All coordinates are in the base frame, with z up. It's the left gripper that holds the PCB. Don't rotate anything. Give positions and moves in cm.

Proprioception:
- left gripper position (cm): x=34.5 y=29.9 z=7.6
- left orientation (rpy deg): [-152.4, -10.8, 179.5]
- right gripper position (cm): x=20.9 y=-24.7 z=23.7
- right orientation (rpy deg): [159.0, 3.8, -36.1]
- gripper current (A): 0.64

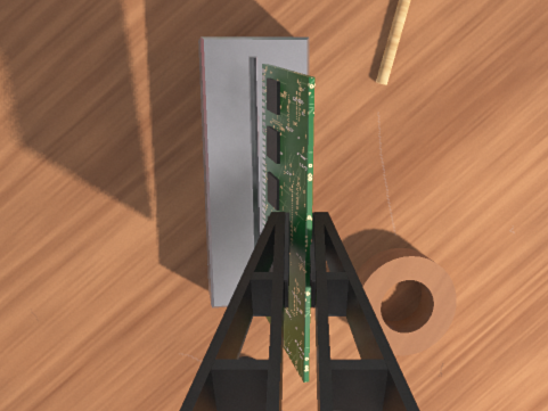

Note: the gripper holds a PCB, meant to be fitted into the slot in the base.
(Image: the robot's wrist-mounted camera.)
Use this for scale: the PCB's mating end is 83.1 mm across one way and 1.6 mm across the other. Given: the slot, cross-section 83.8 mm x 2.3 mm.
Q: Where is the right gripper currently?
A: x=20.9 y=-24.7 z=23.7
